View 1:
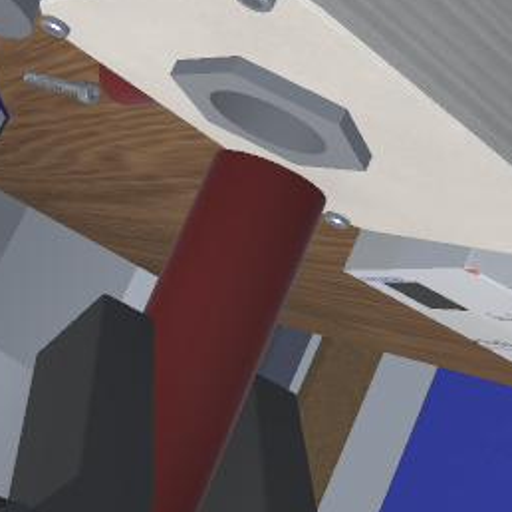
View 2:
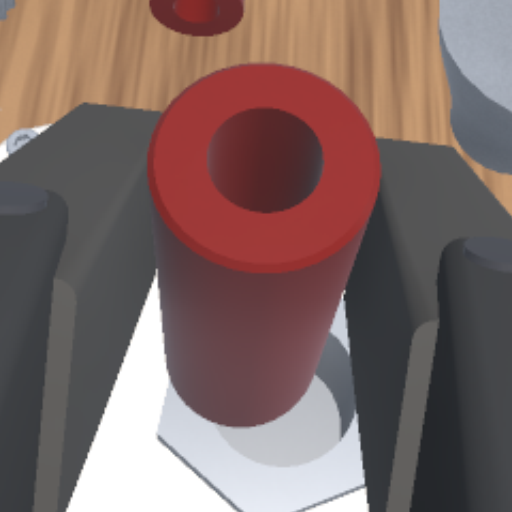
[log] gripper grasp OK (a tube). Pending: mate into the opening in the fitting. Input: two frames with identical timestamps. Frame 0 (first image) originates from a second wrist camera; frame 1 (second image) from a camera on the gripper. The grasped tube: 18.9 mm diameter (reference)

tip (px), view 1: [269, 179]
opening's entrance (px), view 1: [267, 123]
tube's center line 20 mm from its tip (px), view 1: [218, 297]
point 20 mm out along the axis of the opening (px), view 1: [211, 241]
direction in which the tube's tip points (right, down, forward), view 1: [0.41, -0.87, 0.26]
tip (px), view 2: [242, 348]
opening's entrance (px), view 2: [282, 387]
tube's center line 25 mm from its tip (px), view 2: [251, 277]
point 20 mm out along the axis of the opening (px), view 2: [297, 332]
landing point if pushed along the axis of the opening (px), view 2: [239, 365]
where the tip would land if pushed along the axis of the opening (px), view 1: [287, 141]
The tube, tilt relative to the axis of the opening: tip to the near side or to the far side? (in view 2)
far side
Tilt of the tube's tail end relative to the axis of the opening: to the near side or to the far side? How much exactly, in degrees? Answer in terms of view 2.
2.6 deg to the near side
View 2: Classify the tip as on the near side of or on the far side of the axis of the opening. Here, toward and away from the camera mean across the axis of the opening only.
far side
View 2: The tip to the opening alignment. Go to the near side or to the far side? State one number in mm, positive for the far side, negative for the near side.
-1.7
